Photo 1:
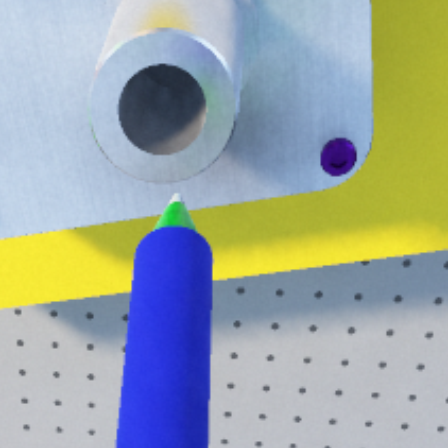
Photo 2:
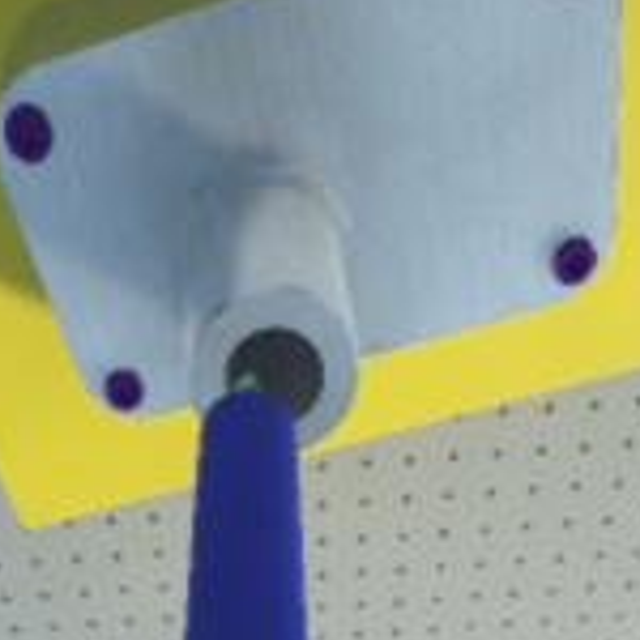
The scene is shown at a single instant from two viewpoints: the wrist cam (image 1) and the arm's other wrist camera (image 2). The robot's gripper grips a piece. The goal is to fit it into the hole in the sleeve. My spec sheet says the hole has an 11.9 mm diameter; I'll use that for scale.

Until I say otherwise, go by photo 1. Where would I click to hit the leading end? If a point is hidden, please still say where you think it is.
[177, 196]
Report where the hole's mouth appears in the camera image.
[162, 111]
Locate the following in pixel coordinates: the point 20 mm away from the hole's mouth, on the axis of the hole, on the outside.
[147, 178]
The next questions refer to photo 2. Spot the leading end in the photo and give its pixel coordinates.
[248, 379]
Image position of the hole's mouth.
[274, 379]
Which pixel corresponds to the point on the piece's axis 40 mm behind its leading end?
[246, 590]
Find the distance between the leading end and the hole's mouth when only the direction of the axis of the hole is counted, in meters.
0.011 m
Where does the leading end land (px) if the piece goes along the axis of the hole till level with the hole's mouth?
[243, 325]
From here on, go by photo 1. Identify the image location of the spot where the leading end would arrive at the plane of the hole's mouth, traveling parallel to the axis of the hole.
[183, 159]
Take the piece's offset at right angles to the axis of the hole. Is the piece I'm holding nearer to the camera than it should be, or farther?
It's farther than it should be.
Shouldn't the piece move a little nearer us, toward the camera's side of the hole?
Yes
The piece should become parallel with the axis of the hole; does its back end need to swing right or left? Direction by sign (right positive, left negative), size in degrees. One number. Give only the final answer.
-4
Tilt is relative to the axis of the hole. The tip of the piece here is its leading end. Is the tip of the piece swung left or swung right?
It's swung left.
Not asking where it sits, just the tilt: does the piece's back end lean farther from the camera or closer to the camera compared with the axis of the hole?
farther
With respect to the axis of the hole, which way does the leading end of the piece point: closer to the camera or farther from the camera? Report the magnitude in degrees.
closer, 6 degrees
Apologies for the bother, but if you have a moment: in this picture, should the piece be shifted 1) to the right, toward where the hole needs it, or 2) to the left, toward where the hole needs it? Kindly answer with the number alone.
2
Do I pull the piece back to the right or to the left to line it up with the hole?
left
